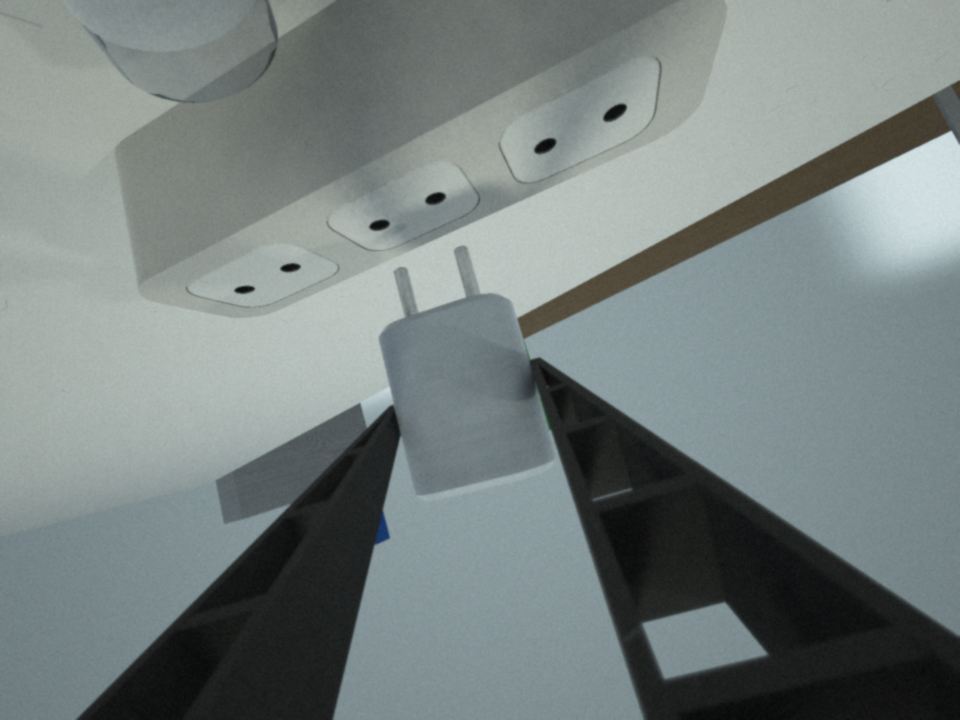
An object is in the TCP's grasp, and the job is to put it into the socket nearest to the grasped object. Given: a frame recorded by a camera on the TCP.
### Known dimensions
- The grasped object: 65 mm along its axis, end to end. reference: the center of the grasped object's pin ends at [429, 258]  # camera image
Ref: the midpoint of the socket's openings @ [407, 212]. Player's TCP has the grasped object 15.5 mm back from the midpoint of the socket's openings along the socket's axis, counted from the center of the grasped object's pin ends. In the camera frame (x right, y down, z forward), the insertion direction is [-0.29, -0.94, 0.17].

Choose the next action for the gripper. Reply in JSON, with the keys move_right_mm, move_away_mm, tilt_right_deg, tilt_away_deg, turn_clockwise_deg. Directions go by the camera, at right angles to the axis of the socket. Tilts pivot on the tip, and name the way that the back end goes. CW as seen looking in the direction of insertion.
{"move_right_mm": -2.5, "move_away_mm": -1.1, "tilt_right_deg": 2, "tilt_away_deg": -1, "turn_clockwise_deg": -5}
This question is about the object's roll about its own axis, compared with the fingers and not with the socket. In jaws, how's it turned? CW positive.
-4°
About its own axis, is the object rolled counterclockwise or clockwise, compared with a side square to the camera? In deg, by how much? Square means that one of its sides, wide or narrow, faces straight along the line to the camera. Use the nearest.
counterclockwise, 14 degrees
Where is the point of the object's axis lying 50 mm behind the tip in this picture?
[473, 426]
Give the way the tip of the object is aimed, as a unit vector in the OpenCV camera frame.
[-0.26, -0.96, 0.14]
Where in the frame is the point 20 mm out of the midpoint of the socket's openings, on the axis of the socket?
[425, 274]
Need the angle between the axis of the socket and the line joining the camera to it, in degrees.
60 degrees
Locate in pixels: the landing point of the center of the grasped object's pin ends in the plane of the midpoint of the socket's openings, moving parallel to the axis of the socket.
[415, 211]
